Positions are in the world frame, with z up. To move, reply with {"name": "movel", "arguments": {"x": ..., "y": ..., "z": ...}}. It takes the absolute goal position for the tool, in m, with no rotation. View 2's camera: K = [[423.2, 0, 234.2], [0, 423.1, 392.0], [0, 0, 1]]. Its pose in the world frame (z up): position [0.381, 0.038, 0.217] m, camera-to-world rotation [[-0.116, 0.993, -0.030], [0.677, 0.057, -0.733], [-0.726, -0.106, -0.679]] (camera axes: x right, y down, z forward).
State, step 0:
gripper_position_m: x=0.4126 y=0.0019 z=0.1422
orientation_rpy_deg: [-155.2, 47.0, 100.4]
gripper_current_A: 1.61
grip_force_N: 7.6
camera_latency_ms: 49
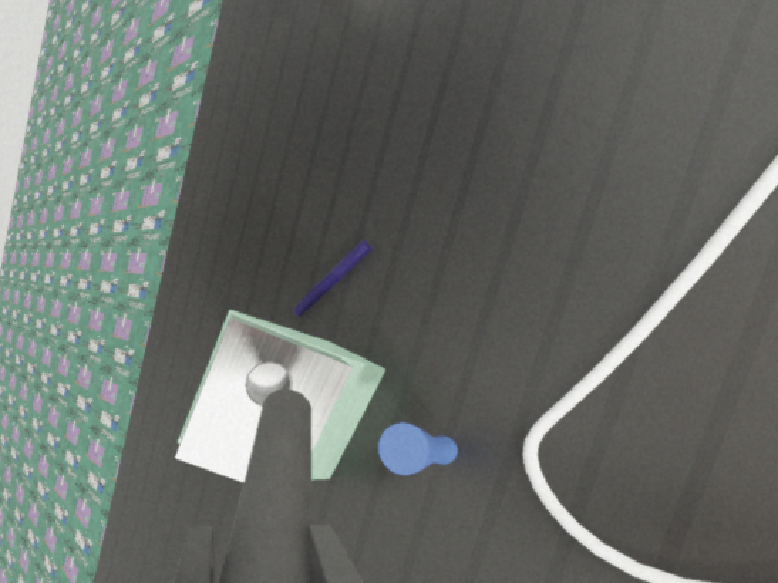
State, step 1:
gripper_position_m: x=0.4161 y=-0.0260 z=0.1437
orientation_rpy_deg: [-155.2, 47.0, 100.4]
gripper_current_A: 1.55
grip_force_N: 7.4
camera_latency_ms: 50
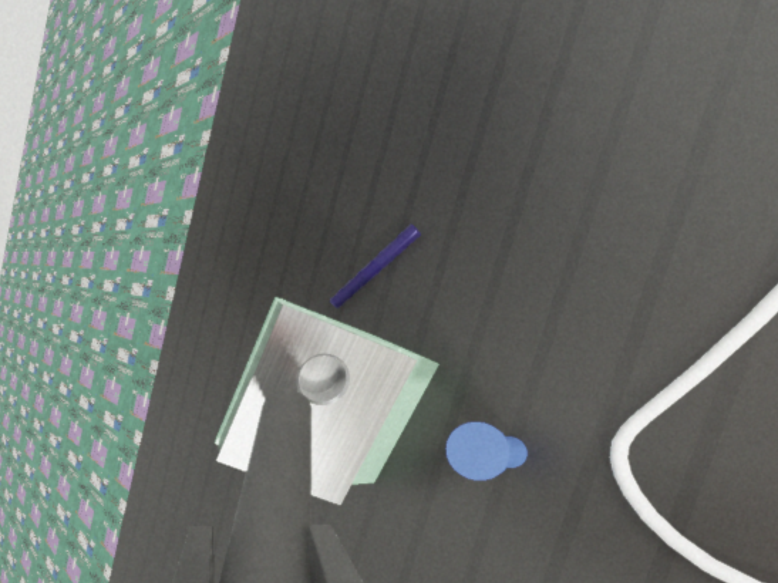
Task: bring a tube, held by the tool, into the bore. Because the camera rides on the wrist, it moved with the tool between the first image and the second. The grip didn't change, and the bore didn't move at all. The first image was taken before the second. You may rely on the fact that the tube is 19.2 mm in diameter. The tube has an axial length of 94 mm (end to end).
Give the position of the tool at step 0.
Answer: x=0.4126 y=0.0019 z=0.1422
